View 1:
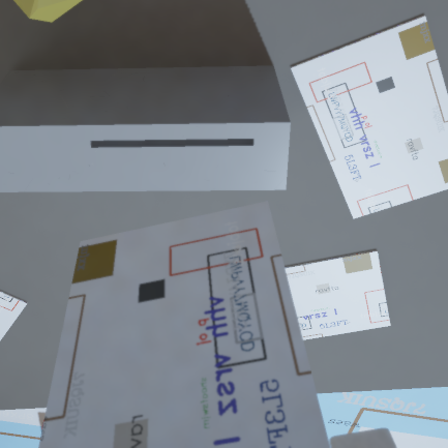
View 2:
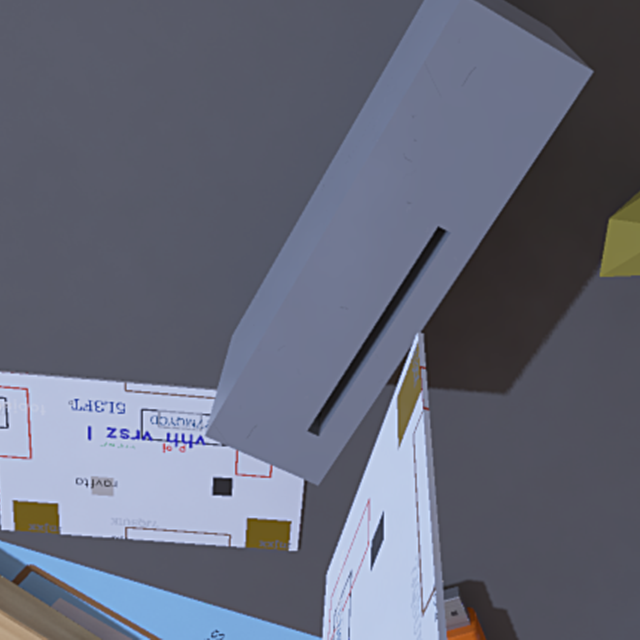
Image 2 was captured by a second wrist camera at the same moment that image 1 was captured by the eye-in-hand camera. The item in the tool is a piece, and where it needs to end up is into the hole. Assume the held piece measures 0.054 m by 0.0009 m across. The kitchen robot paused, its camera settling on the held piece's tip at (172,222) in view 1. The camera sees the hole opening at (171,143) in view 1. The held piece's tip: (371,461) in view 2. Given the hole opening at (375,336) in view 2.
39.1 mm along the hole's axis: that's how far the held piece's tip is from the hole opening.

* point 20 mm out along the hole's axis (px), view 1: (169,179)
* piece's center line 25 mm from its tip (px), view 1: (173,294)
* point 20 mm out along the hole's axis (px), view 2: (376,390)
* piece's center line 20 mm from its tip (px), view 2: (370,551)
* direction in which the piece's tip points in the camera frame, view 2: [-0.01, -0.44, 0.90]
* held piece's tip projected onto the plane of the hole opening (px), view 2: (370,343)
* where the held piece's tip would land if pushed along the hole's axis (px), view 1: (177,143)

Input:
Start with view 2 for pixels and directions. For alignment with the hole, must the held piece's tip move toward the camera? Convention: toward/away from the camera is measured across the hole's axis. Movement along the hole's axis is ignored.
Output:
yes

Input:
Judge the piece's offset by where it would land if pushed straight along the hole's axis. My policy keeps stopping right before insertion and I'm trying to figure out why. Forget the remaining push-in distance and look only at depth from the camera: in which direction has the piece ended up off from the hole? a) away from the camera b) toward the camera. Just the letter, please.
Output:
a

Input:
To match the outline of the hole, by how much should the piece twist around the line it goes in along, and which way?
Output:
Clockwise, 13°.

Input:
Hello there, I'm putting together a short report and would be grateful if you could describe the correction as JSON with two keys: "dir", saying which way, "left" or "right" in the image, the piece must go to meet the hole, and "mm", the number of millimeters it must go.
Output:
{"dir": "right", "mm": 1}

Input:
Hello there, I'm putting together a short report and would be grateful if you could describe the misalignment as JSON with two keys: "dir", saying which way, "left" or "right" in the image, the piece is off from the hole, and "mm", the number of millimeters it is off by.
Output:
{"dir": "left", "mm": 1}

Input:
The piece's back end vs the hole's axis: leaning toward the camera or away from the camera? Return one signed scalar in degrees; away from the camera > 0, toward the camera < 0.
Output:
+3
